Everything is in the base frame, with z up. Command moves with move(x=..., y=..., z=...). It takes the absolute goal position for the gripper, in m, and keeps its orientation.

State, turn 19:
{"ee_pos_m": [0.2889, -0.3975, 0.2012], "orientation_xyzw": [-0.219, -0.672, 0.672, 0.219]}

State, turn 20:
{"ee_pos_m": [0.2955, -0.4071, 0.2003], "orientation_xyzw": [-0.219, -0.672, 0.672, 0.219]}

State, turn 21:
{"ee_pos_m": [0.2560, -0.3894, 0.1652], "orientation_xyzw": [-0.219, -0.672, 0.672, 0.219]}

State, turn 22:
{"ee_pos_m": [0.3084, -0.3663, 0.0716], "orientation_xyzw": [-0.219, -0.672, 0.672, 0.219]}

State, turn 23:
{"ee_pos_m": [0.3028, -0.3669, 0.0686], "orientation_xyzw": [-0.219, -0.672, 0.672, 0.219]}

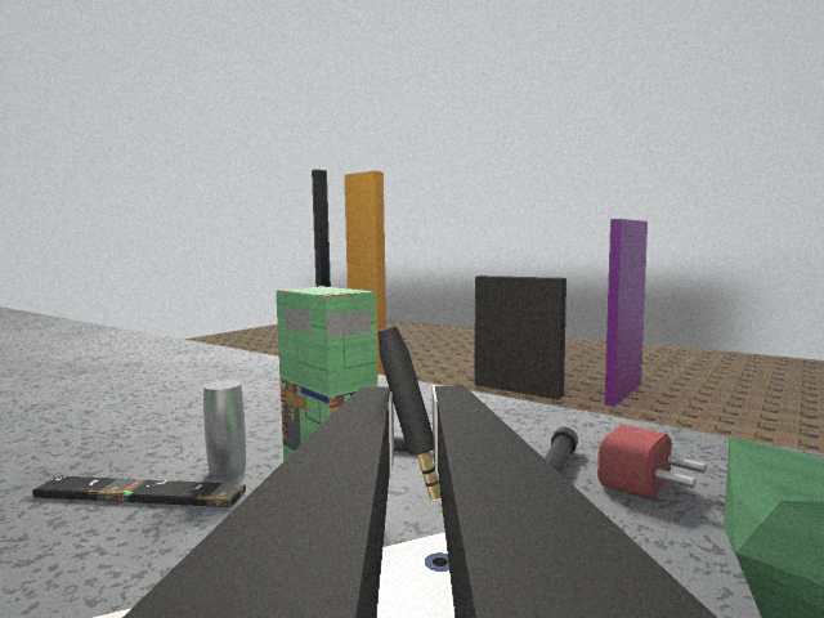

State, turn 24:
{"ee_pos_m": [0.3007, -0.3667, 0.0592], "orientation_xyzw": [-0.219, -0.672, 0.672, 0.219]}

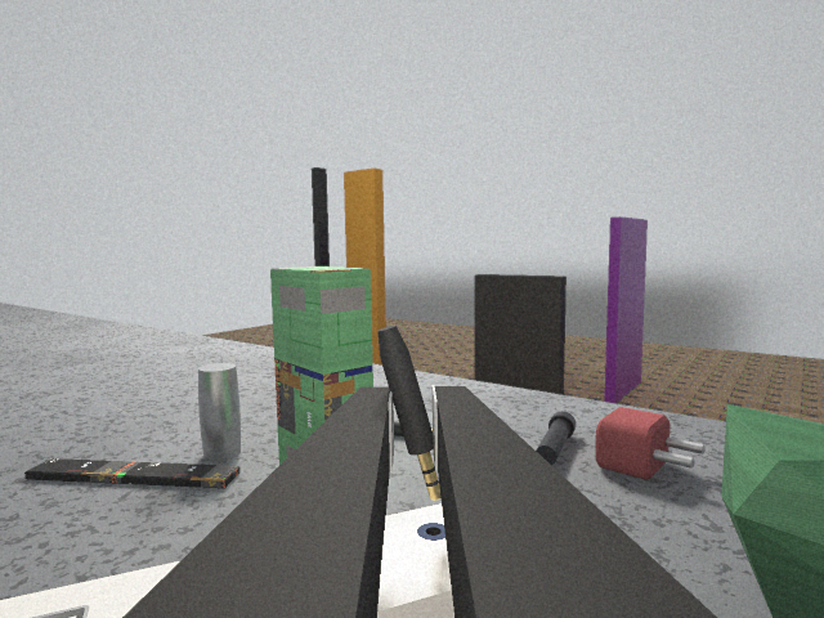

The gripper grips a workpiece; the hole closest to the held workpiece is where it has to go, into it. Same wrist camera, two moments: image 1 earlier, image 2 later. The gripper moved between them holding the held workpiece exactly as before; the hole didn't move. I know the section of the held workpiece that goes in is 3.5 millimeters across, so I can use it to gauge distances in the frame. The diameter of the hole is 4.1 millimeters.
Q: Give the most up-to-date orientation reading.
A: [-0.219, -0.672, 0.672, 0.219]
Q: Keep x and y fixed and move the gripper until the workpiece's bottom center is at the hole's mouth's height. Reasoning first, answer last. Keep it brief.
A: Now at [0.3007, -0.3667, 0.0592]
Move by [0.0000, 0.0000, -0.0089]
x: 0.3007 + 0.0000 = 0.3007
y: -0.3667 + 0.0000 = -0.3667
z: 0.0592 - 0.0089 = 0.0503
Answer: move(x=0.3007, y=-0.3667, z=0.0503)
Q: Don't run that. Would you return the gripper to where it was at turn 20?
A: move(x=0.2955, y=-0.4071, z=0.2003)
